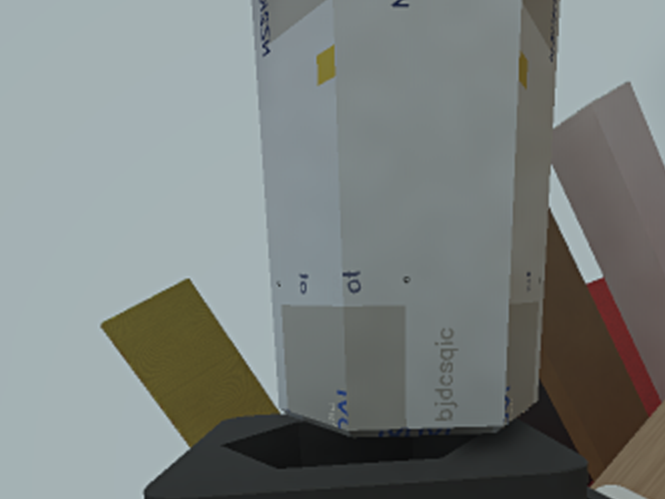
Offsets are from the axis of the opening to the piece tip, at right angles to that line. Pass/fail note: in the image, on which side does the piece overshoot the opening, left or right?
Right

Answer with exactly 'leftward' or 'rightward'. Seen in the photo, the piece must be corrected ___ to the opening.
leftward

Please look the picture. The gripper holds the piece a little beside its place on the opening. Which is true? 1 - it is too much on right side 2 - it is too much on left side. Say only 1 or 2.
1

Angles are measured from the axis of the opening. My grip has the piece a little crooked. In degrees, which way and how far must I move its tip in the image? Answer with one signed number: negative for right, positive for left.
-2°

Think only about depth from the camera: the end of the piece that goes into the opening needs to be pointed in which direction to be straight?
Toward the camera

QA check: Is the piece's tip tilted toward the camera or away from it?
The tip is tilted 2° away from the camera.
